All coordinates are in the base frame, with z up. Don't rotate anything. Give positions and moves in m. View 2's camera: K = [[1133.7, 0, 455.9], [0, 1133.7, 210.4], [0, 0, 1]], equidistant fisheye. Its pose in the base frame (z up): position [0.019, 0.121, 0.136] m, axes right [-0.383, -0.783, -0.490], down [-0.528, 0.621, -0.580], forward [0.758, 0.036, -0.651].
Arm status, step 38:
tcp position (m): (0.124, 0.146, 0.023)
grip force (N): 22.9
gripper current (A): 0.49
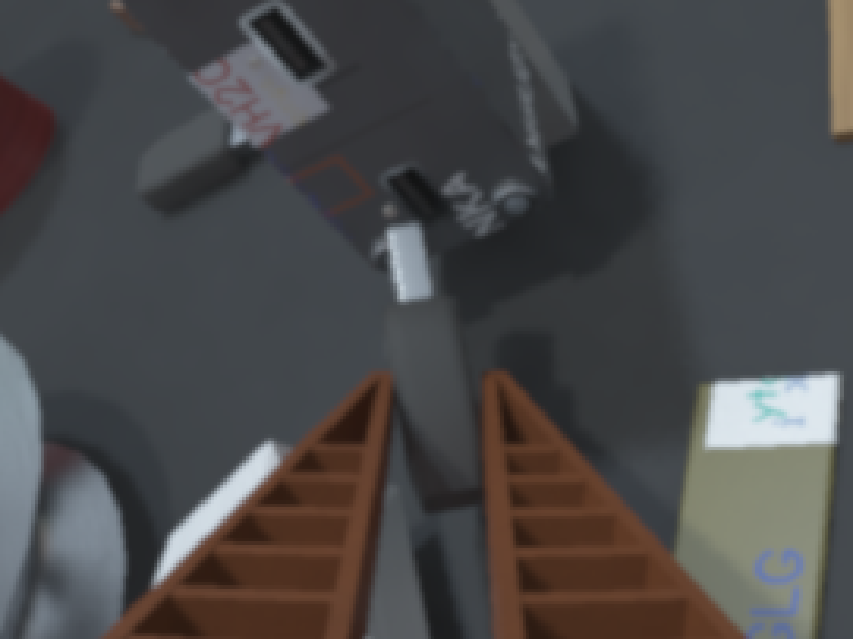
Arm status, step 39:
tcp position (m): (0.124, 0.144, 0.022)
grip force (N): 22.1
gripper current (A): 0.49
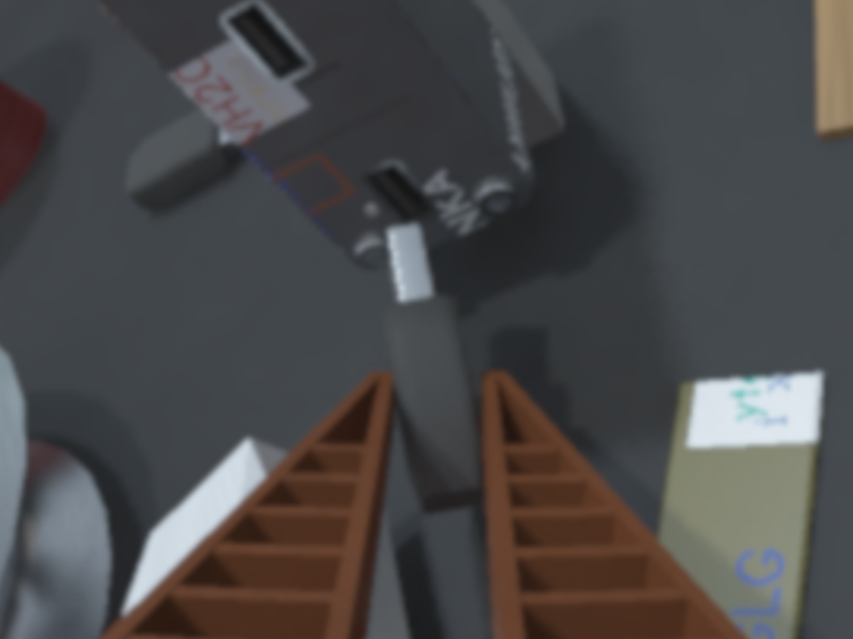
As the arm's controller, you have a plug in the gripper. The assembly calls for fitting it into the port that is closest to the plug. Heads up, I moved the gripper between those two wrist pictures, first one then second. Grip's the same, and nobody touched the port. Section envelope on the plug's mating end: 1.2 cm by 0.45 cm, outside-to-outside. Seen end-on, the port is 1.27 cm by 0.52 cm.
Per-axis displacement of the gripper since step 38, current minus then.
(0.000, -0.002, -0.001)
